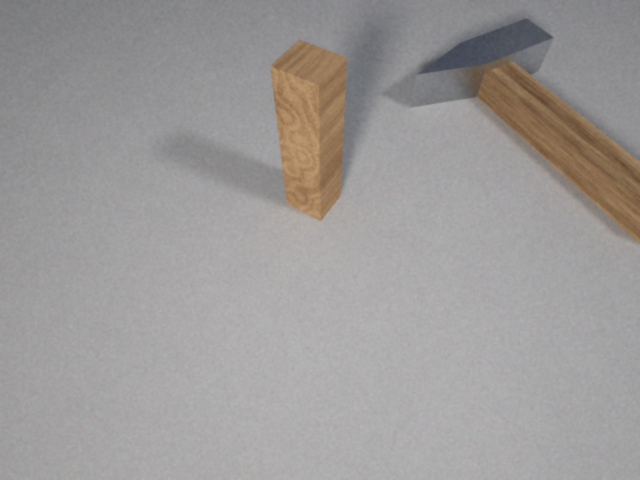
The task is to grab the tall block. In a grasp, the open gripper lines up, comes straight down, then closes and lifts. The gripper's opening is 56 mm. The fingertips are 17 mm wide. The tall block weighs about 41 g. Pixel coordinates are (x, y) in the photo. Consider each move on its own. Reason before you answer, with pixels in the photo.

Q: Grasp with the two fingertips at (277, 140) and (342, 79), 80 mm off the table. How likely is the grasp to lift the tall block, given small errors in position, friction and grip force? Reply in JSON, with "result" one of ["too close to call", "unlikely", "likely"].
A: Way in: clear.
The fingers overlap it by 25 mm from their tips.
Width at the pads: 24 mm
Once gripped, the pads press on it head-on.
Weight: about 41 g
Center of mass: (311, 142), 3 mm horizontally from the middle of where it's gripped
The pads can hold that.
Answer: {"result": "likely"}

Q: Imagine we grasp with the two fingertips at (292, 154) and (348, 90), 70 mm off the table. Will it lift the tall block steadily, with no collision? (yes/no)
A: Way in: clear.
The fingers overlap it by 34 mm from their tips.
Width at the pads: 23 mm
Once gripped, the pads press on it head-on.
Weight: about 41 g
Center of mass: (311, 142), 9 mm horizontally from the middle of where it's gripped
The pads can hold that.
Answer: yes
